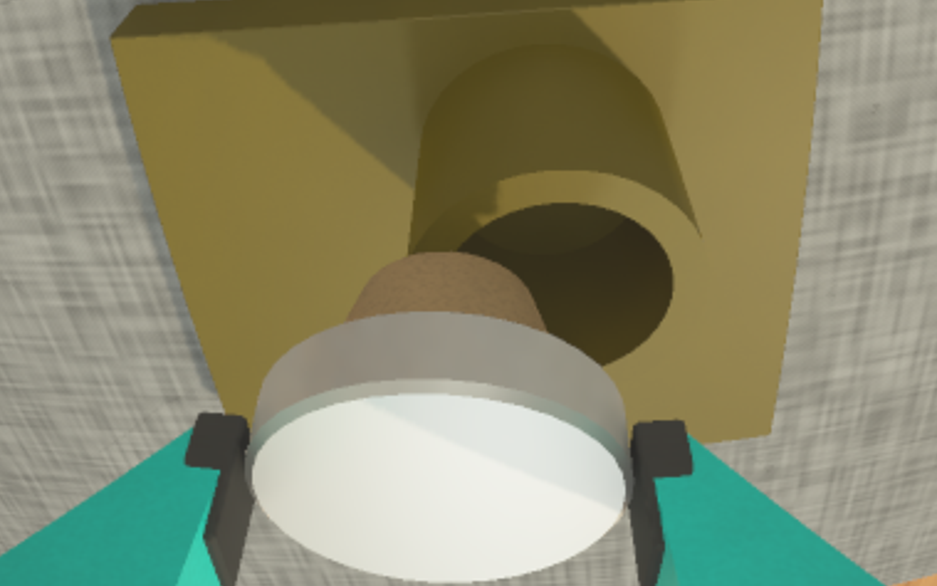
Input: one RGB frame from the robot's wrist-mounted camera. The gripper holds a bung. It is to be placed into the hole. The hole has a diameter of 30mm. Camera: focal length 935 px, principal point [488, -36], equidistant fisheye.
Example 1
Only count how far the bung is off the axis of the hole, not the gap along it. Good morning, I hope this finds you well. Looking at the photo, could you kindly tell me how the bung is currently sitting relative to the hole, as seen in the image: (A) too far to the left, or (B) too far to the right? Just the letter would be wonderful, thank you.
A
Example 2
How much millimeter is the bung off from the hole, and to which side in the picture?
14.2 mm to the left
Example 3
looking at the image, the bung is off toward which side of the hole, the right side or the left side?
the left side
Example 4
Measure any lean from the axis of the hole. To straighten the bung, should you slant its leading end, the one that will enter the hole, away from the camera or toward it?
away
